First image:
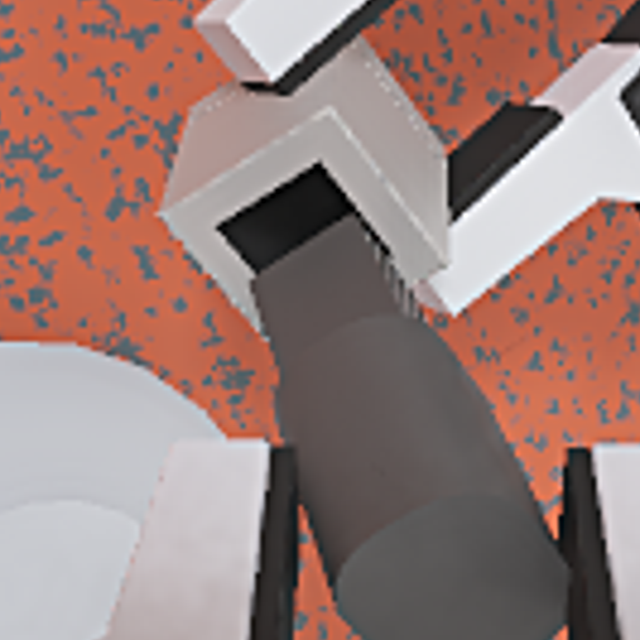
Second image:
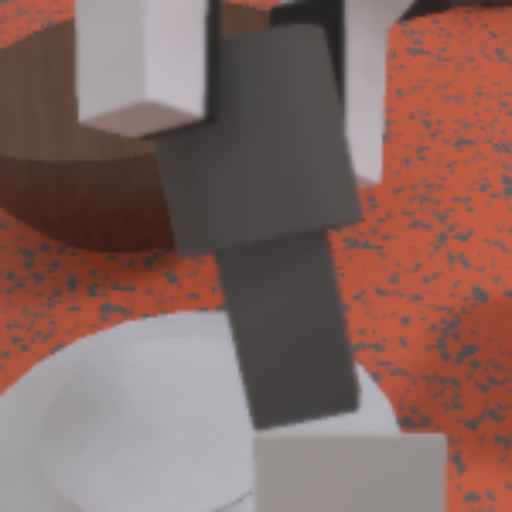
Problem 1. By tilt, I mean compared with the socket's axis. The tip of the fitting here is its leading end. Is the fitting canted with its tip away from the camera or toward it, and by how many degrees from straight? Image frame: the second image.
Tip away from the camera, 11°
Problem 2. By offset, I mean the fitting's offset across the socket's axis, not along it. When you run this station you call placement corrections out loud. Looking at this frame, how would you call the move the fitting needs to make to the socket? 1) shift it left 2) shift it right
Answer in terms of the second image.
2
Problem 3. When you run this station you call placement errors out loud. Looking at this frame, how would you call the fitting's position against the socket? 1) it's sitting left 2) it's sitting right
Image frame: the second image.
1
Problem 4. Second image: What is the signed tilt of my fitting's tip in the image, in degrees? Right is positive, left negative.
12°
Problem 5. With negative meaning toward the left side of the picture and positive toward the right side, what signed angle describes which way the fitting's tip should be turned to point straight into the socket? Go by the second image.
-12°
